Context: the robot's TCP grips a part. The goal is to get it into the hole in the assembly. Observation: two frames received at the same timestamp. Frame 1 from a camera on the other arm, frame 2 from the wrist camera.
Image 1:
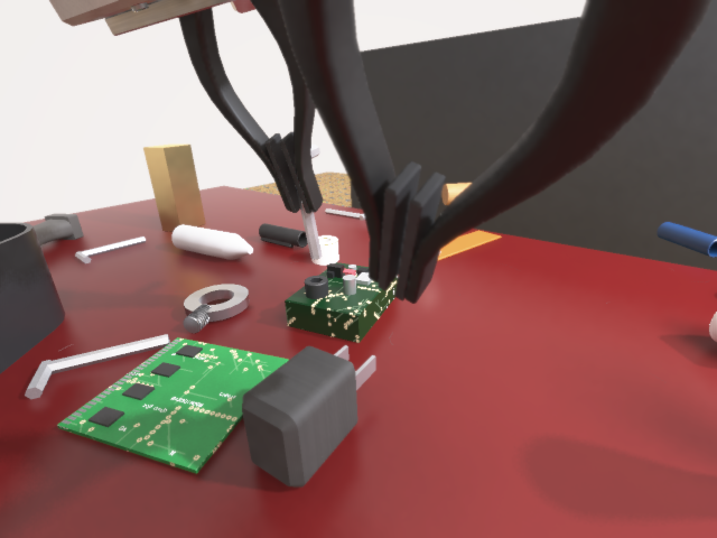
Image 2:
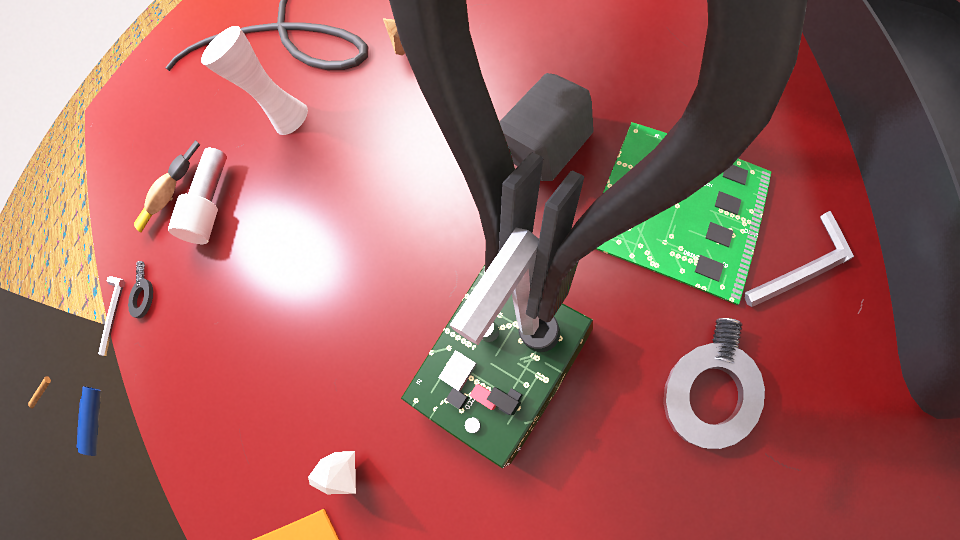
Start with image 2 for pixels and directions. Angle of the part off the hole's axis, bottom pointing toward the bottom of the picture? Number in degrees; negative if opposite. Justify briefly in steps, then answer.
Bottom at [528, 326]
50 mm back along its center line: [519, 249]
If it were straight, that would be at [486, 267]
The difference has a component of 15.7 px toward the top of the picture
At about 5.53 px/mm, that's 15.7 / 5.53 = 2.8 mm
Its back end leans asin(2.8 / 50) = 3° that way, so its bottom points toward the bottom of the picture
Final answer: +3
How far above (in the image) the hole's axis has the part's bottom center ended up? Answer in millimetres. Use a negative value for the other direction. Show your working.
Bottom at [528, 326], hole at [538, 328]
Gap along the axis ≈ 11.5 mm
Pushed straight in, it lands at [533, 333]
Its miss has a component of 5.2 px toward the bottom of the picture
Scale that way ≈ 3.27 px/mm
Offset = 5.2 / 3.27 = 1.6 mm
Final answer: -1.6
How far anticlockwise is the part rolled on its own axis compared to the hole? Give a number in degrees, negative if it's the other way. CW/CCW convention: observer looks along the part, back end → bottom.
0
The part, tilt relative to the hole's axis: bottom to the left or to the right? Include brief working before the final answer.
Bottom at [528, 326]
50 mm back along its center line: [519, 249]
If it were straight, that would be at [486, 267]
The difference has a component of 33.4 px to the right
At about 5.81 px/mm, that's 33.4 / 5.81 = 5.7 mm
Its back end leans asin(5.7 / 50) = 7° that way, so its bottom points to the left
Final answer: Left
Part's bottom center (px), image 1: [316, 257]
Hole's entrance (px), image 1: [316, 279]
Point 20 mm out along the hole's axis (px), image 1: [312, 242]
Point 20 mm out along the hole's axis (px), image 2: [528, 313]
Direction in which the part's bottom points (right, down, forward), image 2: [0.13, 0.38, 0.92]
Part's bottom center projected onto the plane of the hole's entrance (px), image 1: [318, 278]
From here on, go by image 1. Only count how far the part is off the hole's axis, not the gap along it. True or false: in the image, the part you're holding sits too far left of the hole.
False
